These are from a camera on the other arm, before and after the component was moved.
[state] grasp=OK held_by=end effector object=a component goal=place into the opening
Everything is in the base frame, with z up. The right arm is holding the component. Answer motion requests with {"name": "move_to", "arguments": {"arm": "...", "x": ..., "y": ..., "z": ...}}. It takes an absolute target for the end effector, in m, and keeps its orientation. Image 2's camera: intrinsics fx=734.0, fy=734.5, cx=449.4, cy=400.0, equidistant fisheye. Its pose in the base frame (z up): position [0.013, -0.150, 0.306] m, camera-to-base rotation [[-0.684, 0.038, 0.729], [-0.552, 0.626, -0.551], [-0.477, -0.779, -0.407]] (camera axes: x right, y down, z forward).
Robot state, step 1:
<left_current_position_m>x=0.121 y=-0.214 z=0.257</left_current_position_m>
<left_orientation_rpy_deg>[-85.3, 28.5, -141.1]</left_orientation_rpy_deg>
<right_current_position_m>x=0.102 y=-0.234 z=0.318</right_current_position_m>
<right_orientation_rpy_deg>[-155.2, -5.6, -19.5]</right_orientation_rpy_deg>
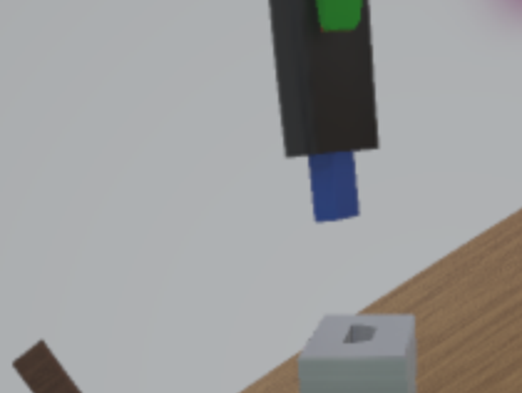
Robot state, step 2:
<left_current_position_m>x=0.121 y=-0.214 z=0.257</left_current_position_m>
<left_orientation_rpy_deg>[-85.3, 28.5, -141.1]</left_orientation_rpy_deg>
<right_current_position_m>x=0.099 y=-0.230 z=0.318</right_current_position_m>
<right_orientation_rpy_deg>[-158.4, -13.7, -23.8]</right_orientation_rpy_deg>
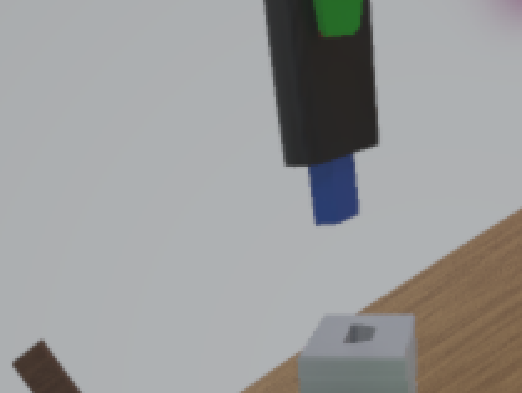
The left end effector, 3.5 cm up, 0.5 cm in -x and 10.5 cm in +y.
{"name": "move_to", "arguments": {"arm": "left", "x": 0.116, "y": -0.109, "z": 0.292}}
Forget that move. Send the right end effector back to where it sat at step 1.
{"name": "move_to", "arguments": {"arm": "right", "x": 0.102, "y": -0.234, "z": 0.318}}
